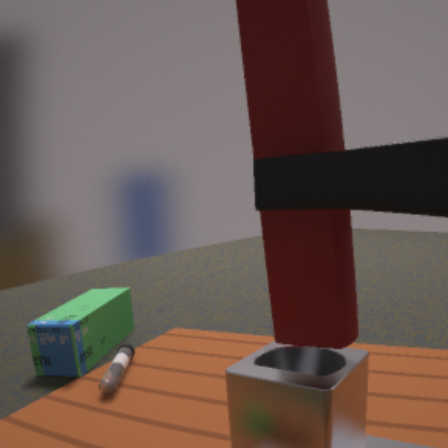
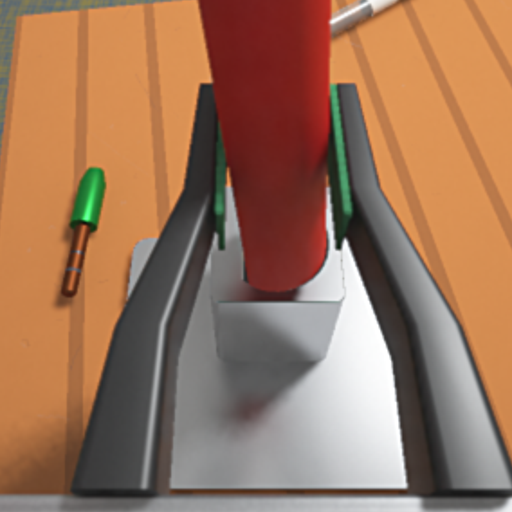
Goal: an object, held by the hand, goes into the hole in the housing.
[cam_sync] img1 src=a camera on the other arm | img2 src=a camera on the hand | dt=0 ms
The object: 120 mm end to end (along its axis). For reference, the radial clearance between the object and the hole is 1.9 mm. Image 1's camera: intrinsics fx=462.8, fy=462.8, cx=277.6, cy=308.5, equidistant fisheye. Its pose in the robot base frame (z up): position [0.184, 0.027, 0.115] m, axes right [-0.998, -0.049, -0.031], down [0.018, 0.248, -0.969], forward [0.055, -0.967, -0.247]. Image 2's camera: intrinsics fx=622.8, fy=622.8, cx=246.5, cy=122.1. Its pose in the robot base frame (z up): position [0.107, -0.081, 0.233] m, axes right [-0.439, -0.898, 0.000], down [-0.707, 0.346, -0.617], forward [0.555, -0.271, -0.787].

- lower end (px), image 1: [316, 338]
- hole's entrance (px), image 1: [300, 360]
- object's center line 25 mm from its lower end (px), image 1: [310, 267]
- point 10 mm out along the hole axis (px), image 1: [299, 333]
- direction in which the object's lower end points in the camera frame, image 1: [0.11, 0.95, 0.30]
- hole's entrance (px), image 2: [276, 240]
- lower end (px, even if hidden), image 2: [276, 246]
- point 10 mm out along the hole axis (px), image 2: [277, 224]
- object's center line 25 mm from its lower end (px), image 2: [271, 200]
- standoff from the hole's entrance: 9.4 mm
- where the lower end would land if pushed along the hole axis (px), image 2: [275, 260]
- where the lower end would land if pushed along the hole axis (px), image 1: [317, 363]

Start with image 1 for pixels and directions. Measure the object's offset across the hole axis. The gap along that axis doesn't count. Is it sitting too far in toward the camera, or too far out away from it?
Too far in toward the camera

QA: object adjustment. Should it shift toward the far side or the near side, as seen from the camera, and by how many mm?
Far side, 3.4 mm

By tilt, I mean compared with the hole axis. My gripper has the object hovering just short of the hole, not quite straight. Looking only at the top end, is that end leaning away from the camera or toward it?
Toward the camera.

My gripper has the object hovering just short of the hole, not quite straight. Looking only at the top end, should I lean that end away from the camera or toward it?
Away from the camera.

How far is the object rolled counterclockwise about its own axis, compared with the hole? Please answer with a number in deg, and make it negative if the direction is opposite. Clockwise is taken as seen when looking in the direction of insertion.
+1

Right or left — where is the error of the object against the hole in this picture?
Right

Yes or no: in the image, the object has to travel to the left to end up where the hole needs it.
Yes

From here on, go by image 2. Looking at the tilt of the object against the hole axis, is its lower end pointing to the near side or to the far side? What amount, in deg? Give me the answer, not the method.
2° to the near side

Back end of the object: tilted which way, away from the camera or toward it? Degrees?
Away from the camera, 2°
